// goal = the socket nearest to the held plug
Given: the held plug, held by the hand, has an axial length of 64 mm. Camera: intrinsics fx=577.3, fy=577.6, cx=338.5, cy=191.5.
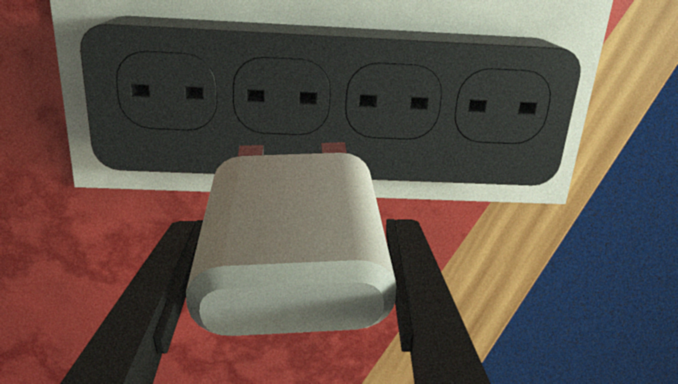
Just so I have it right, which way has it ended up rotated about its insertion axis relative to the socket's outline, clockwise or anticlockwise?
Anticlockwise
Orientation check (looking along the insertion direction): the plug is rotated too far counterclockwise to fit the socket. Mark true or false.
True
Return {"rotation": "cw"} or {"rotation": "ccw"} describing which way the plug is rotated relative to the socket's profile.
{"rotation": "ccw"}
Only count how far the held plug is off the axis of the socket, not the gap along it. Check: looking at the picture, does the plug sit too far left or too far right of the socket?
Too far right
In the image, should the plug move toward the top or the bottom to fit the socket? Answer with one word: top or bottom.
bottom
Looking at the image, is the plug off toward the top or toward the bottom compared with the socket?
It's off toward the top of the image.
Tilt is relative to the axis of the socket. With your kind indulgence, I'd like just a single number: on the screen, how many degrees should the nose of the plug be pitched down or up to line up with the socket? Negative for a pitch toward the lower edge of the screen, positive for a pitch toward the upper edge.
-7°
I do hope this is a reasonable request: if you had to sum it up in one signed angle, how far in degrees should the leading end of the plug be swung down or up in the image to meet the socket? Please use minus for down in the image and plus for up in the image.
-7°
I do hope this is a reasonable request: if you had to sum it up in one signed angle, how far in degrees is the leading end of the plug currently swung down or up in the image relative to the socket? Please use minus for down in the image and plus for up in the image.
+7°
